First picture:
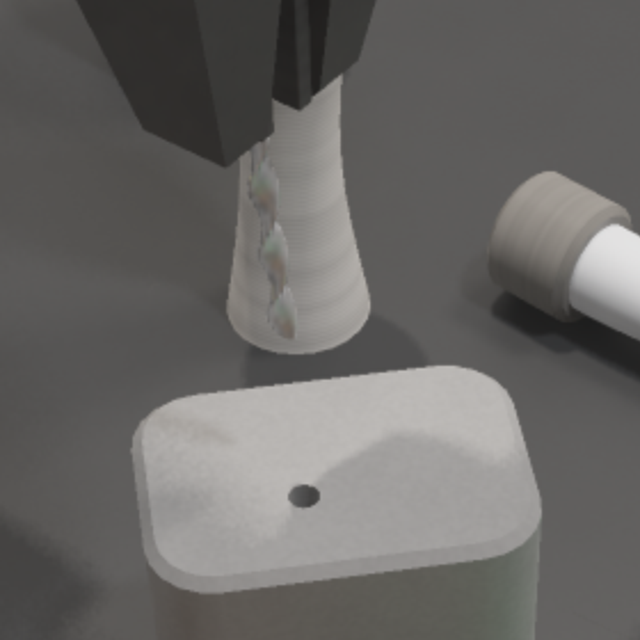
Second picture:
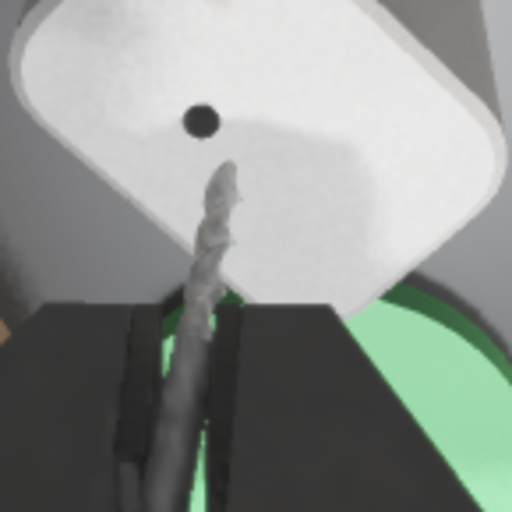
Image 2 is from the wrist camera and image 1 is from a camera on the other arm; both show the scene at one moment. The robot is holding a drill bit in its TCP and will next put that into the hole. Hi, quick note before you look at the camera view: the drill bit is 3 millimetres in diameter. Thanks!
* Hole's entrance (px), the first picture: x=304, y=496
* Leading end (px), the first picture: x=284, y=332
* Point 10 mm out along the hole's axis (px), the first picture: x=299, y=423
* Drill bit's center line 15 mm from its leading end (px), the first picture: x=265, y=207
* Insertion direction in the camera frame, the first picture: [0.02, 0.64, 0.77]
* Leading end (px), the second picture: x=227, y=177
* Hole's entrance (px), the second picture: x=201, y=121
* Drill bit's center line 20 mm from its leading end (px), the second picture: x=204, y=297
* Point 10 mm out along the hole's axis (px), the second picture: x=196, y=174
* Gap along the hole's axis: 17.8 mm
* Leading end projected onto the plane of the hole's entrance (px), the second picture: x=235, y=81
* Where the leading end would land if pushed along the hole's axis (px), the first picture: x=293, y=464
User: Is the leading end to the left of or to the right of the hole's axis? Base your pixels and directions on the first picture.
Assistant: Left
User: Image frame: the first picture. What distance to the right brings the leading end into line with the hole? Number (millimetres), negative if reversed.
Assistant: 0.9
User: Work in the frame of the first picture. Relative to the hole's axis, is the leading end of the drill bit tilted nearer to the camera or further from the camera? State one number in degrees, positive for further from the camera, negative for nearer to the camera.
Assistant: 0.3
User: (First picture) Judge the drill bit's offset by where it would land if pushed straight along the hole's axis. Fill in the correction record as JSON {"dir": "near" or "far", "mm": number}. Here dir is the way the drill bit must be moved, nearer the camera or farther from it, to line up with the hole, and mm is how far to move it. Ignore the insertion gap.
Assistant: {"dir": "near", "mm": 4.6}
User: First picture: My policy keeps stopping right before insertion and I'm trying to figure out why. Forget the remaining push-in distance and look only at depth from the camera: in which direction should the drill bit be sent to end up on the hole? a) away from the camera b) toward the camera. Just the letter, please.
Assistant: b
